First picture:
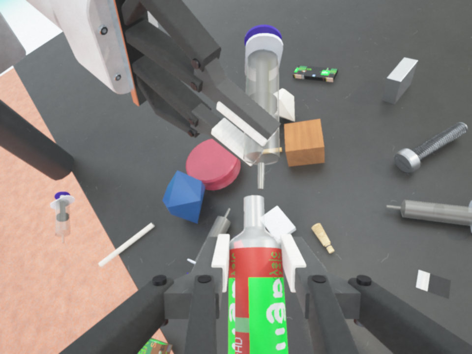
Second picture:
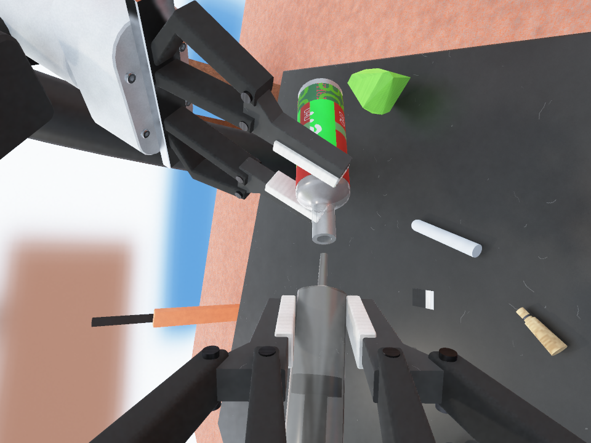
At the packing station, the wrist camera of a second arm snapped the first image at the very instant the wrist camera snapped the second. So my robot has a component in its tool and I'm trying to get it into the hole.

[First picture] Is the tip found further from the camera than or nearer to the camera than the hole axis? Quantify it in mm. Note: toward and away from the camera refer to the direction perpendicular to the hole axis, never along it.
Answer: Further, 1 mm
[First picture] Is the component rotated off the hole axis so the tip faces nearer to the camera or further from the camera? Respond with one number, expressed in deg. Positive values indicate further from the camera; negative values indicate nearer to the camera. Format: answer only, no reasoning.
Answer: 4
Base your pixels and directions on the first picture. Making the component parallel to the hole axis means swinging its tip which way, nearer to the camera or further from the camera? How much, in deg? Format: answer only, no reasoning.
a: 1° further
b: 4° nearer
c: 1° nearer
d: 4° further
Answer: b
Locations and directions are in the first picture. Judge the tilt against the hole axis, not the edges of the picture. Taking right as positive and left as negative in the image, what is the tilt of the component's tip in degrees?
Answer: -3°
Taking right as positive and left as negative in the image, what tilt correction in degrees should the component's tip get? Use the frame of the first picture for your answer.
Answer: 3°
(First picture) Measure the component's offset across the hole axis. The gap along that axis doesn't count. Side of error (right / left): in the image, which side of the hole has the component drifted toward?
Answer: Right
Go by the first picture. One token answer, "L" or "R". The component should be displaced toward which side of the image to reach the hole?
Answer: L
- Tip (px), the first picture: [260, 189]
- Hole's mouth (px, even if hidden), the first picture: [253, 198]
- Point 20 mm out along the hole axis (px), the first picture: [252, 163]
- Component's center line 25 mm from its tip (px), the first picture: [261, 146]
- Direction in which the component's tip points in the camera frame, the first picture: [-0.04, 0.95, -0.30]
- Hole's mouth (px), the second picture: [324, 239]
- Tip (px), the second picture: [324, 254]
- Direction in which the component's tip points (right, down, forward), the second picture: [0.08, -0.87, 0.48]
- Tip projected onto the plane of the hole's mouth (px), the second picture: [323, 243]
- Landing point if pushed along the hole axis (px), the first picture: [261, 198]
